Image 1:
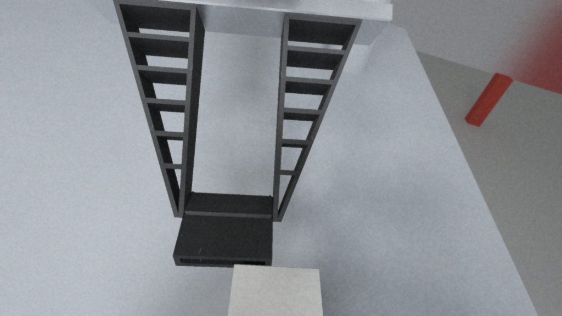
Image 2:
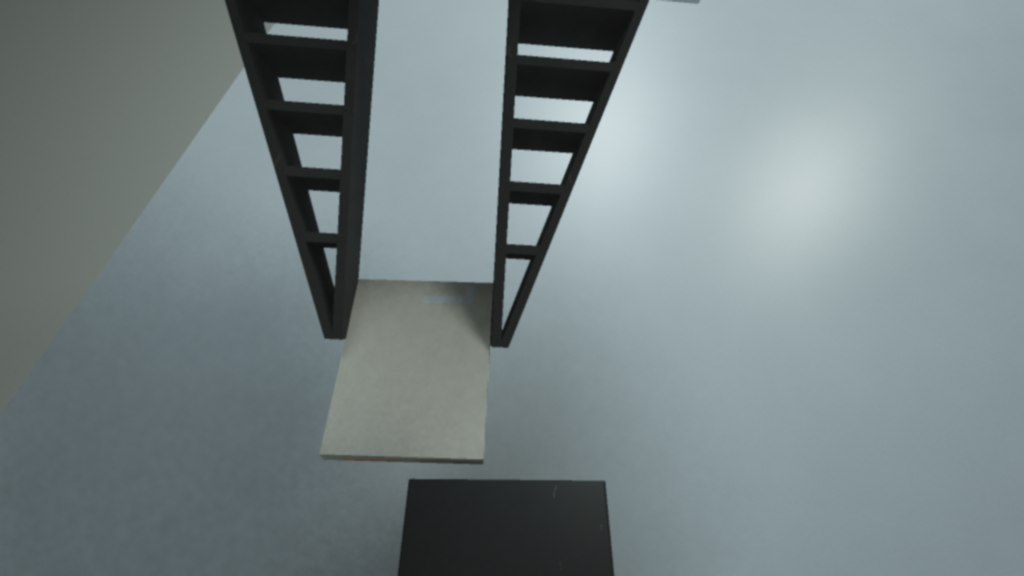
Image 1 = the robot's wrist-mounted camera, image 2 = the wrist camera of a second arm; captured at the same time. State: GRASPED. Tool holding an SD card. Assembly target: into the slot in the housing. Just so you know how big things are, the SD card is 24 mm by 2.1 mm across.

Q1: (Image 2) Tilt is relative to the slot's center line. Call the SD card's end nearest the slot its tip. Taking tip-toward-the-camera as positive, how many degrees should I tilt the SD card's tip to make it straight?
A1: 2 degrees
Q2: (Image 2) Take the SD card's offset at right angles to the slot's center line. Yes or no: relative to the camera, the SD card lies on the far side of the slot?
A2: No
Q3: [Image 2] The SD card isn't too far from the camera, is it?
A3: No, it isn't.
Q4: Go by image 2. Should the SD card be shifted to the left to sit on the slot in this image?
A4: No
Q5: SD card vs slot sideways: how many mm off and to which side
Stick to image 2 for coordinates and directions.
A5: 15.8 mm, left
